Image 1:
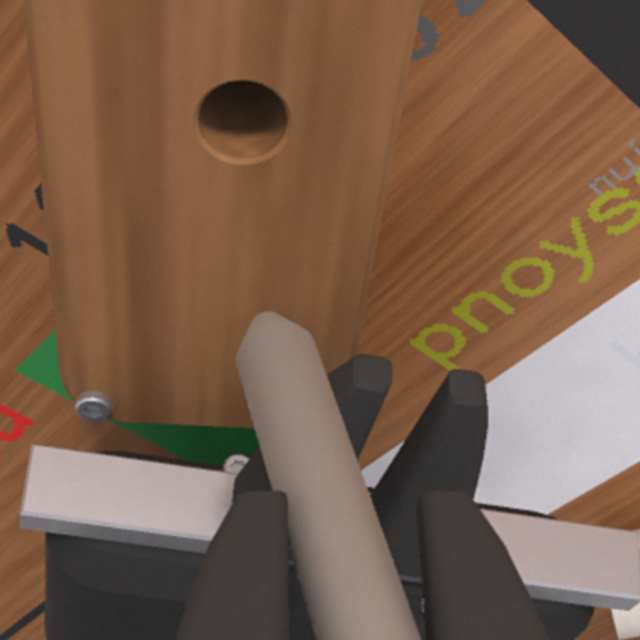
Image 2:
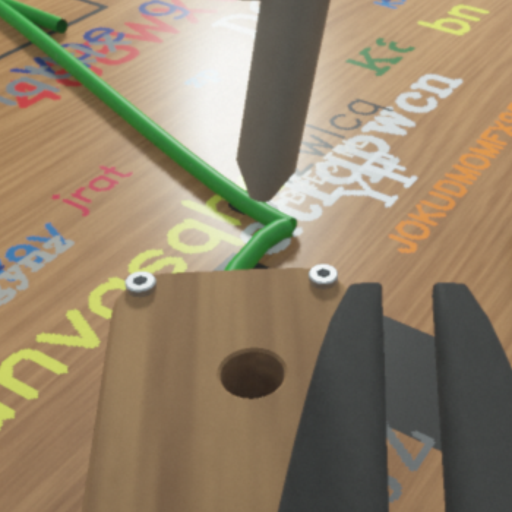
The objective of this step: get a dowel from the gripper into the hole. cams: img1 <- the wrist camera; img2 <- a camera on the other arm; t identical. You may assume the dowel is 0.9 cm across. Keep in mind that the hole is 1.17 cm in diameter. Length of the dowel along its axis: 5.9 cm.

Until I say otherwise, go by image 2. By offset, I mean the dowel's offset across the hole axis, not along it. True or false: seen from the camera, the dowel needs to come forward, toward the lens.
True

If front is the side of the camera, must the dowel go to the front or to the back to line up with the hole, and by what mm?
To the front, 1.0 mm.

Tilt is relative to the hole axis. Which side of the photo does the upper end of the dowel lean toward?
The right.

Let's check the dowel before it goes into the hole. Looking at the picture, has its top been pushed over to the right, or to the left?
Right

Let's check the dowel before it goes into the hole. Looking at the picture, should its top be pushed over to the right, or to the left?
Left

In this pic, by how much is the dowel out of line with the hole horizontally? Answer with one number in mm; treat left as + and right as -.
-3.0 mm

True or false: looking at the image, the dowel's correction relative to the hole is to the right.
False

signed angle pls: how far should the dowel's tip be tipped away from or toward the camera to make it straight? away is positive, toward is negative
+6°

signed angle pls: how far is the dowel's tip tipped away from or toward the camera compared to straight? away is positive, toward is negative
-6°
